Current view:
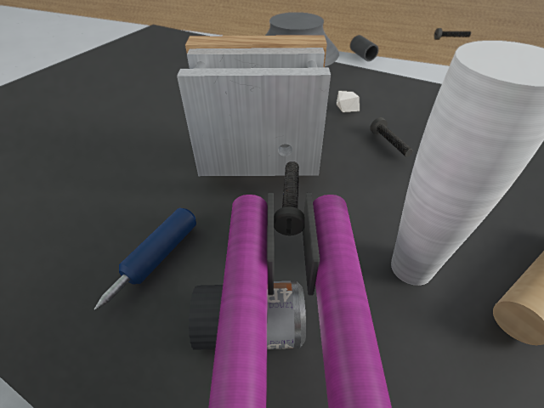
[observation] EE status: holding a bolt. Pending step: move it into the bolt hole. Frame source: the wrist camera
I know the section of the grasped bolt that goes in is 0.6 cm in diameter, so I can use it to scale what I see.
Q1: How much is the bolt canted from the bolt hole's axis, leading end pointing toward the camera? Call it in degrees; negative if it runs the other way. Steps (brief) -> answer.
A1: If it were straight, the bolt would be seen about 39° from end-on
It's seen about 36° from end-on
Its tail end leans 39 - 36 = 3° toward the camera, so its leading end points away from the camera
So: -3
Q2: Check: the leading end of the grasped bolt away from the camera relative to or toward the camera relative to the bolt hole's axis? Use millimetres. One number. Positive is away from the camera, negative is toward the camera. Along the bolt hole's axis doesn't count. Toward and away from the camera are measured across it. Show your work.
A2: Leading end at [292, 166], bolt hole at [285, 150]
Gap along the axis ≈ 17.1 mm
Pushed straight in, it lands at [290, 143]
Its miss has a component of 6.3 px toward the camera
Scale that way ≈ 1.75 px/mm
Offset = 6.3 / 1.75 = 3.6 mm
So: -3.6
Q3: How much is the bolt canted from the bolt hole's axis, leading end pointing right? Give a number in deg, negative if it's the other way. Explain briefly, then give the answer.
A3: Leading end at [292, 166]
30 mm back along its center line: [289, 215]
If it were straight, that would be at [295, 217]
The difference has a component of 6.1 px left
At about 2.73 px/mm, that's 6.1 / 2.73 = 2.2 mm
Its tail end leans asin(2.2 / 30) = 4° that way, so its leading end points right
So: 4
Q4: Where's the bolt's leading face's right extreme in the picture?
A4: [299, 166]
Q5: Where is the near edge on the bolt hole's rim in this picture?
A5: [284, 144]
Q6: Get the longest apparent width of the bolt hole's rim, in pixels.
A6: 15 px
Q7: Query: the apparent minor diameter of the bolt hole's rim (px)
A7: 12 px
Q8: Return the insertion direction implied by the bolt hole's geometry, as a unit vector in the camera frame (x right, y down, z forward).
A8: [0.00, -0.71, 0.71]
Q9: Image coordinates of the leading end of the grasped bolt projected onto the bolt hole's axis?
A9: [286, 173]
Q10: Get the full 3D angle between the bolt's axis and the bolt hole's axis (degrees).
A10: 5°
